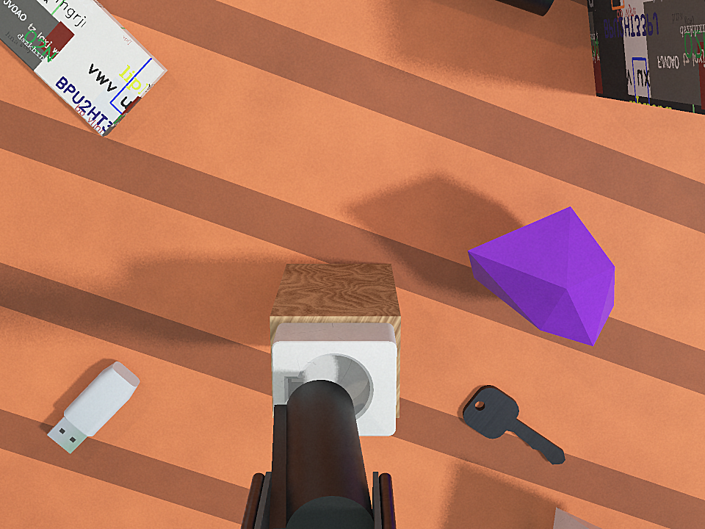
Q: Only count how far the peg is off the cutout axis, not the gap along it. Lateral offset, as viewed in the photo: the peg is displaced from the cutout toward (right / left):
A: Left
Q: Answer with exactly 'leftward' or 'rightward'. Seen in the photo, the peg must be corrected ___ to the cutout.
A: rightward
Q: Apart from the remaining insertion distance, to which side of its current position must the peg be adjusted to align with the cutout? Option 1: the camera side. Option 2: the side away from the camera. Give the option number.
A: 1
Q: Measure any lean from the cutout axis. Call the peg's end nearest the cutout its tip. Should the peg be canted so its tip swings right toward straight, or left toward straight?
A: Right
